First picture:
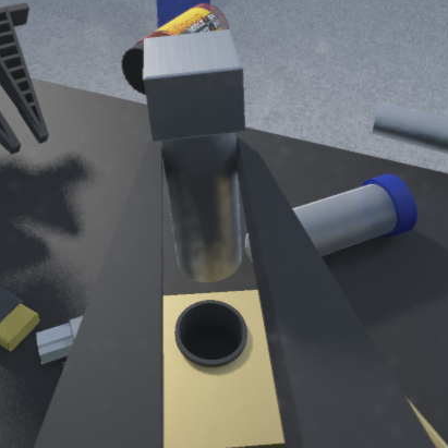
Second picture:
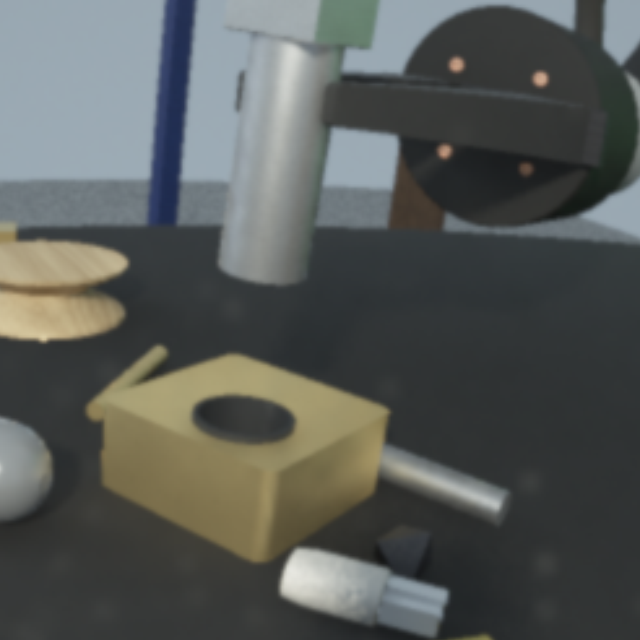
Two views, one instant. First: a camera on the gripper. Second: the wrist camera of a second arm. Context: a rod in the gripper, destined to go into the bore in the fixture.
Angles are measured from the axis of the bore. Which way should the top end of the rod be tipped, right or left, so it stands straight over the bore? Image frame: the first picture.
It should be tipped right.

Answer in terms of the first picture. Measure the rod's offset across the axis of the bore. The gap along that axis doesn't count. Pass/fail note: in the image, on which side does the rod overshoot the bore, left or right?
Left

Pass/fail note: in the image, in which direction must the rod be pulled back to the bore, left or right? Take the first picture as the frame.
Right

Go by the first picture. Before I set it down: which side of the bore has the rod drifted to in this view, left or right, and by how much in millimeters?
Left, 1 millimeter
